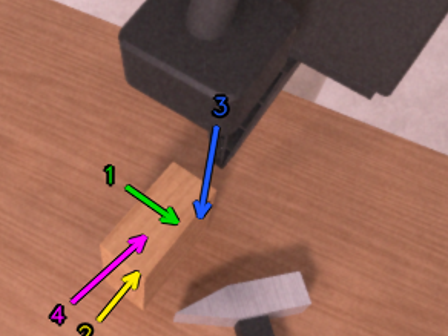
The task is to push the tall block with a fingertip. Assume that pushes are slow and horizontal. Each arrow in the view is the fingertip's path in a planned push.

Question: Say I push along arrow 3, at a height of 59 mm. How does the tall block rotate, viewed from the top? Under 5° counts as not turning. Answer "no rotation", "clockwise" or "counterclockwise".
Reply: clockwise
